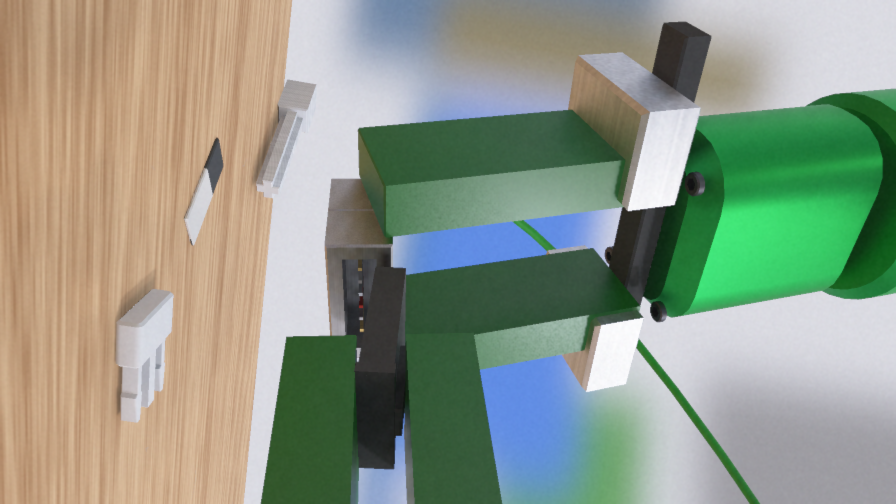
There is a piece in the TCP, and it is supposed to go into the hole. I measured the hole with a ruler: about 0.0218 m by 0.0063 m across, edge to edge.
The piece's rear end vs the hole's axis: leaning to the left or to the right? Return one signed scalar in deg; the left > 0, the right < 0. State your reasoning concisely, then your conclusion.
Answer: Leading end at (390, 310)
20 mm back along its center line: (380, 388)
If it were straight, that would be at (393, 388)
The difference has a component of 12.9 px to the left
At about 6.06 px/mm, that's 12.9 / 6.06 = 2.1 mm
Its rear end leans asin(2.1 / 20) = 6° that way, so its leading end points to the right
So: 6

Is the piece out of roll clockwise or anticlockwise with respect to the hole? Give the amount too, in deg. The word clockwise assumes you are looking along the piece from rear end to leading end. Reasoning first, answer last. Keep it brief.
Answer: Across its leading end, its midline runs from (376, 310) to (405, 311)
Matched to the hole, that would run from (376, 310) to (405, 311)
So it's rolled about 0°
So: 0°
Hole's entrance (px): (360, 305)
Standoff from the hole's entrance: 1.9 mm
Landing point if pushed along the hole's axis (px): (390, 304)
